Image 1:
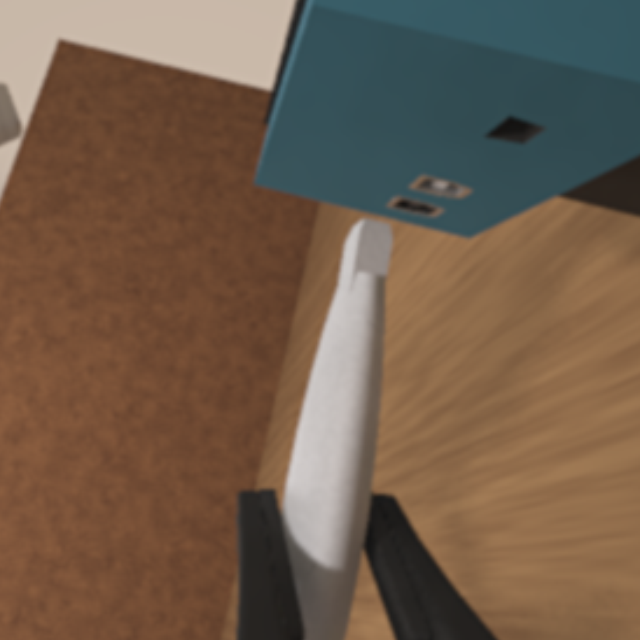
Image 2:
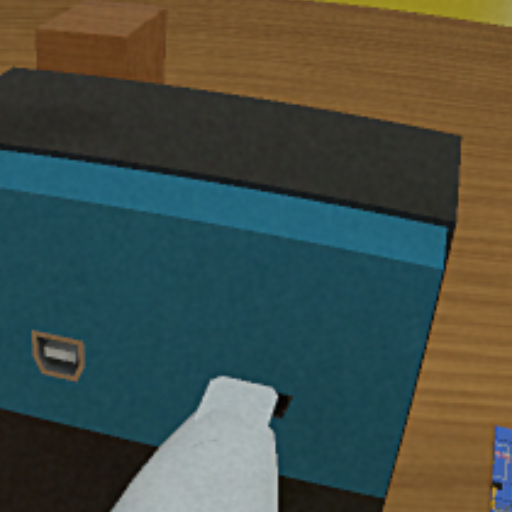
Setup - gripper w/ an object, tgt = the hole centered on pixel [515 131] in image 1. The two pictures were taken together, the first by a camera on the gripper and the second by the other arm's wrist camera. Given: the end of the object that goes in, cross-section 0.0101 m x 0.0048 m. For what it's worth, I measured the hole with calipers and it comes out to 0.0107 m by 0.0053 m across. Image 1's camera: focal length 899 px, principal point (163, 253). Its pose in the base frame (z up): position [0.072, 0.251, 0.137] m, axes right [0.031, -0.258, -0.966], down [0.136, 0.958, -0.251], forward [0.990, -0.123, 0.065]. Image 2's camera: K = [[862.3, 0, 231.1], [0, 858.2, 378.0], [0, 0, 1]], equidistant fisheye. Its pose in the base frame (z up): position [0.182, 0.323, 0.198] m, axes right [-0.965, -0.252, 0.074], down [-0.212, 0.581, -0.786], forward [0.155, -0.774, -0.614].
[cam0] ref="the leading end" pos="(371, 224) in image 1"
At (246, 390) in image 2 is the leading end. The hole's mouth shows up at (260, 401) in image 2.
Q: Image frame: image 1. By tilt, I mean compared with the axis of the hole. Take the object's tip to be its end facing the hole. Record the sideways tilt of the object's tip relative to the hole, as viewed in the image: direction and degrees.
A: Left, 4°

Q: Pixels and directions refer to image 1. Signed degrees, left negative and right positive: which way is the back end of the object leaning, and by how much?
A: +4°

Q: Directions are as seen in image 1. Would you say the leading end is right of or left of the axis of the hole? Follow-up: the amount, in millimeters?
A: 16.4 mm left

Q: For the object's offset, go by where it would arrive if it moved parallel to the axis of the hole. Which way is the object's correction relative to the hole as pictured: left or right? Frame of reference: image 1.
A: Right
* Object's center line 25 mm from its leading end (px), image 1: (342, 398)
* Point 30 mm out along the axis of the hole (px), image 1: (470, 332)
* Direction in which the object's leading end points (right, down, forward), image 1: [0.19, -0.97, 0.13]
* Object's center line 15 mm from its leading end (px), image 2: (219, 461)
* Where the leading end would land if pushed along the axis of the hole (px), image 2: (273, 324)
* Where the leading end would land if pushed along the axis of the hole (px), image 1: (401, 102)

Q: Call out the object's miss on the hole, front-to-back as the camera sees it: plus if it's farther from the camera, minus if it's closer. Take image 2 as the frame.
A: -16.7 mm

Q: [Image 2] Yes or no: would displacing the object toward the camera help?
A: No
